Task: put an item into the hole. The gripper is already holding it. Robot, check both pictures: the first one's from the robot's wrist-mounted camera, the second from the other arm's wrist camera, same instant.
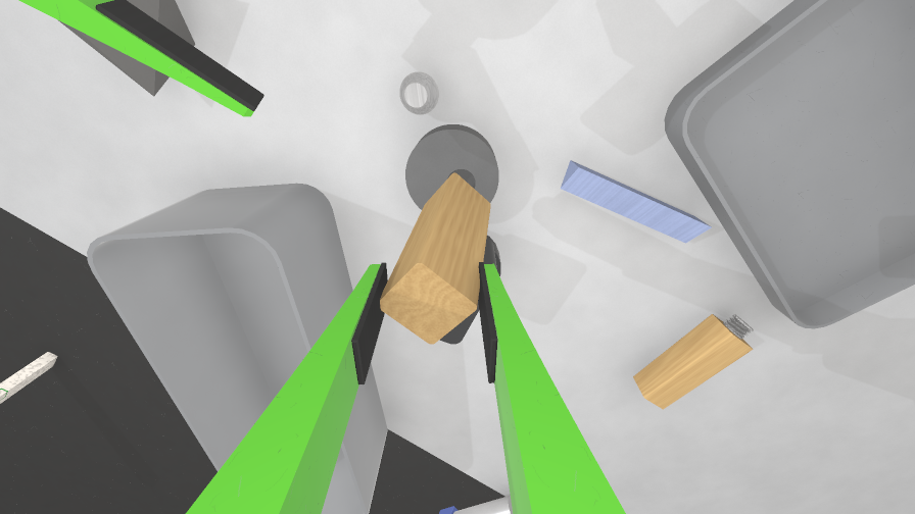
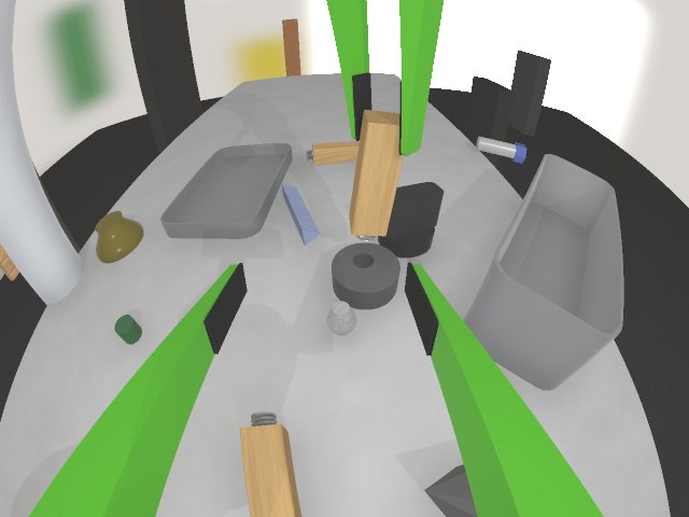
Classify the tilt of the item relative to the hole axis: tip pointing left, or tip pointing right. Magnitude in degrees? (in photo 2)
6° left
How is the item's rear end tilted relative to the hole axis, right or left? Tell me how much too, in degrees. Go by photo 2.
6° right
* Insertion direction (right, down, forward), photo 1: [0.03, -0.46, 0.89]
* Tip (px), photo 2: (365, 234)
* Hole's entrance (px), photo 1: (461, 183)
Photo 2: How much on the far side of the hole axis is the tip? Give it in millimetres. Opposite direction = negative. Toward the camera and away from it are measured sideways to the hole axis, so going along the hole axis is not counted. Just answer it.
0
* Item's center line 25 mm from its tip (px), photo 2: (370, 207)
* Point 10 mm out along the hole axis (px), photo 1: (460, 188)
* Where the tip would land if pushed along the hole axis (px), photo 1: (460, 183)
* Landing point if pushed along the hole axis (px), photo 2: (364, 260)
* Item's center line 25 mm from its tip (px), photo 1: (453, 218)
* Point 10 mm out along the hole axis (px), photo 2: (364, 251)
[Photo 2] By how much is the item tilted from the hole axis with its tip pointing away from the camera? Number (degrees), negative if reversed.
+1
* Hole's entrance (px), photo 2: (363, 260)
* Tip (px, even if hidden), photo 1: (459, 198)
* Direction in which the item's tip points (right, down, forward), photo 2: [-0.09, 0.69, 0.72]
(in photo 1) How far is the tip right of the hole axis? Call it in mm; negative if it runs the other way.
0
